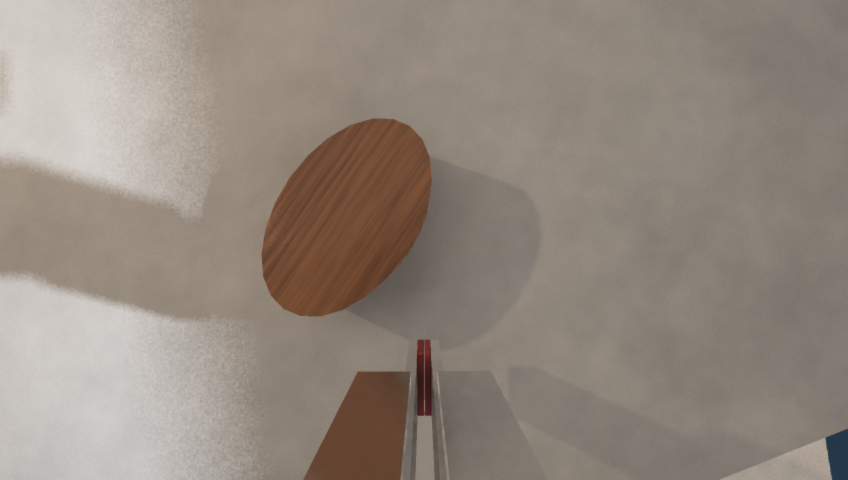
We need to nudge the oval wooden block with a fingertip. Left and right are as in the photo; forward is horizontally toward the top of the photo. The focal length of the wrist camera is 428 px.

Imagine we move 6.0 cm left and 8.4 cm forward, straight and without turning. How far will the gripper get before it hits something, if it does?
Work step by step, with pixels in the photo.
Path of the gripper's tip: (424, 367) to (263, 139)
Height above the table: 3.7 cm to 3.7 cm
After 2.4 cm, a finger hits the oval wooden block at (373, 287).
Answer: About 2.4 cm

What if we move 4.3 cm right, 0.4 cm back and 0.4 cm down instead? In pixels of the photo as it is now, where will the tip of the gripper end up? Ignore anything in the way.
(536, 374)

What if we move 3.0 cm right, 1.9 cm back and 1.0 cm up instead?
(509, 430)
